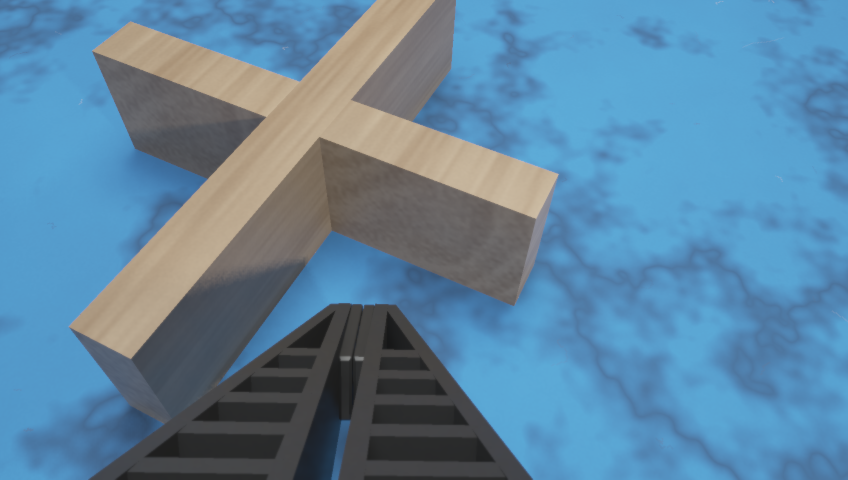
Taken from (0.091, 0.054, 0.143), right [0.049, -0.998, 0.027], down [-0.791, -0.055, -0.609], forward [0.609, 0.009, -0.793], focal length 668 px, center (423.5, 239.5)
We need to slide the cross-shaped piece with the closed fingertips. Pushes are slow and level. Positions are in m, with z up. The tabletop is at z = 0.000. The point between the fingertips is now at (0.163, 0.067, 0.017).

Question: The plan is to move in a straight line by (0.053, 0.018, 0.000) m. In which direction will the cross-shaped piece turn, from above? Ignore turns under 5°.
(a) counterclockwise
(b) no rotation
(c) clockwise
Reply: b
